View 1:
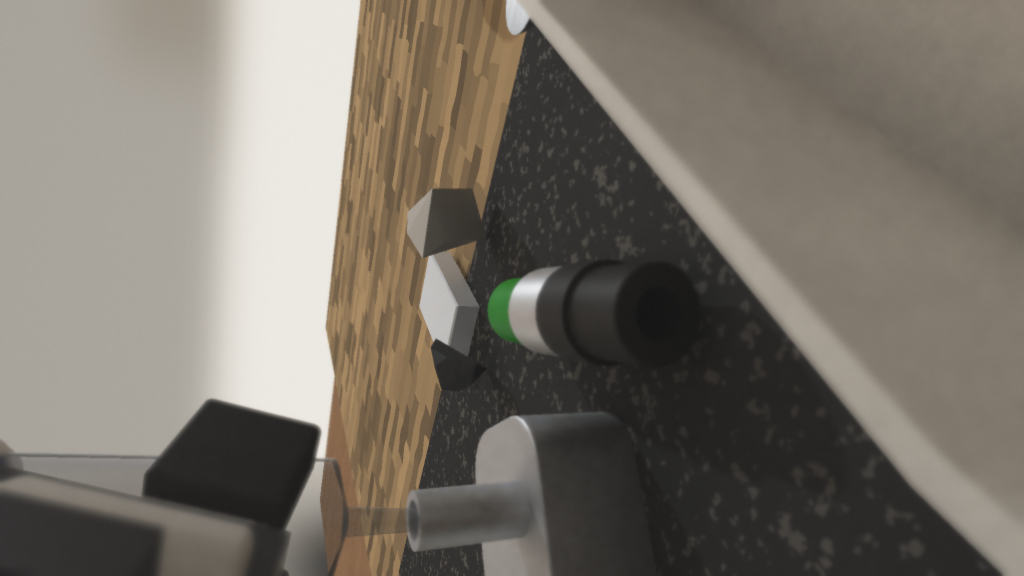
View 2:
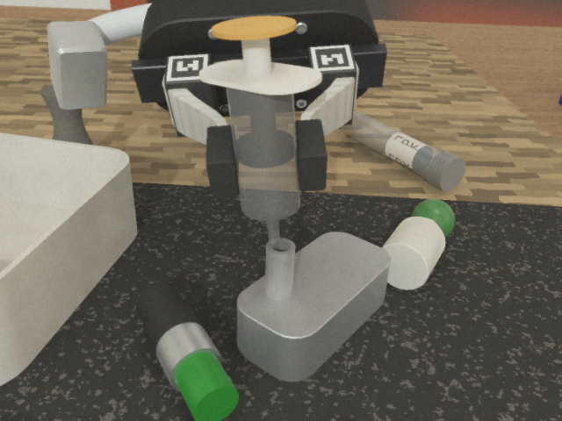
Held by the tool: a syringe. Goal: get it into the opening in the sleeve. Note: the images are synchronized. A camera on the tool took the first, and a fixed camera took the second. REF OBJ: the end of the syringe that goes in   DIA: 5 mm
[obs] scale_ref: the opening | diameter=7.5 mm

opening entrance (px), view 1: (413, 520)
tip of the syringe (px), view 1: (412, 520)
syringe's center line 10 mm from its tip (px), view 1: (358, 521)
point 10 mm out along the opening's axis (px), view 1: (359, 526)
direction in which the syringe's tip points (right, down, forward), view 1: [0.89, 0.14, 0.44]
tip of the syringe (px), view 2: (274, 240)
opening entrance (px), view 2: (280, 245)
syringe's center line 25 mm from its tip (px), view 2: (268, 182)
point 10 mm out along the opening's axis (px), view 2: (281, 223)
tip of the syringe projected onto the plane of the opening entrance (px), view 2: (274, 242)
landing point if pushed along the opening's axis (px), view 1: (417, 519)
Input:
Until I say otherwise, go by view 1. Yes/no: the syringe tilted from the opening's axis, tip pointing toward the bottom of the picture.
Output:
yes
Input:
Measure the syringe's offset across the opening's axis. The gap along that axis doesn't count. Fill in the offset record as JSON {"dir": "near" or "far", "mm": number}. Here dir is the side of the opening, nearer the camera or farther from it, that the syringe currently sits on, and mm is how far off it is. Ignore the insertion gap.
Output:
{"dir": "near", "mm": 3}
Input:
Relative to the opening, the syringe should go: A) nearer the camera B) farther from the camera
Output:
B
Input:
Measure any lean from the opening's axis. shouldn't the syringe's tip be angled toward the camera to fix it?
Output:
yes
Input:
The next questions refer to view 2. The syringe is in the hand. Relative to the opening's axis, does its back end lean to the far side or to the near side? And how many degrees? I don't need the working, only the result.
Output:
0.3 degrees to the near side
